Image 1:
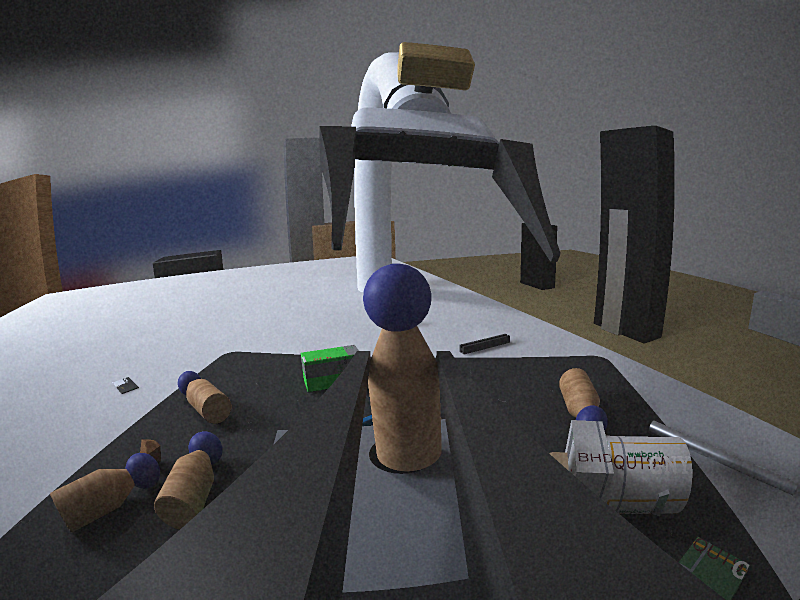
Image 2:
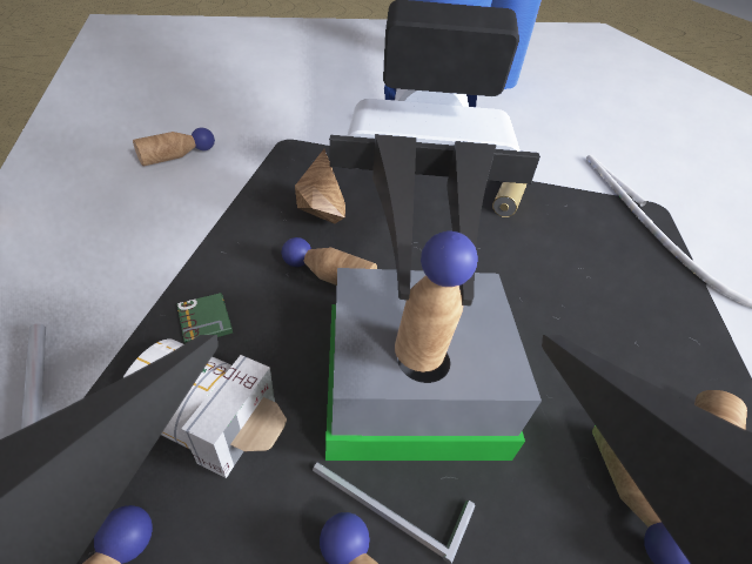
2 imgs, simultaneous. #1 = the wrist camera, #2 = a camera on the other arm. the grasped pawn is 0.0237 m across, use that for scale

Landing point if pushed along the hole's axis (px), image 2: (418, 353)
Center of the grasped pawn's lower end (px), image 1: (409, 452)
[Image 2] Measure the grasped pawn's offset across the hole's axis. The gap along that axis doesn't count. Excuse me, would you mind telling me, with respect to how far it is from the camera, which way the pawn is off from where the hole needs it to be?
Too far from the camera
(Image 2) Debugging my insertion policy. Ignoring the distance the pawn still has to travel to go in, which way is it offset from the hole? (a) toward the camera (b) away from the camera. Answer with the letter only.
b
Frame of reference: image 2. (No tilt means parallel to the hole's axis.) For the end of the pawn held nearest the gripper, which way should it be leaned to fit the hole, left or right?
left
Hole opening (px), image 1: (402, 452)
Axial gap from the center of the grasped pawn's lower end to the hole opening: 2.5 mm
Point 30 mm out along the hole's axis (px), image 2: (435, 317)
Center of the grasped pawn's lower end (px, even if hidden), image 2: (419, 350)
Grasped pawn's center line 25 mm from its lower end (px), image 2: (430, 316)
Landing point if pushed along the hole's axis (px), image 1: (409, 457)
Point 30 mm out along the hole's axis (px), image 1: (400, 382)
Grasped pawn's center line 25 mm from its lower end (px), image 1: (404, 393)
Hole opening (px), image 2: (423, 359)
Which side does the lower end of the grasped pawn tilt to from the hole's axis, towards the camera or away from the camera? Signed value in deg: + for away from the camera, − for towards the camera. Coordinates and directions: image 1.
0
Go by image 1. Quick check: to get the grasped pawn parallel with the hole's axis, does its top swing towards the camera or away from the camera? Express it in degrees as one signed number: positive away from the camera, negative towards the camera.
0
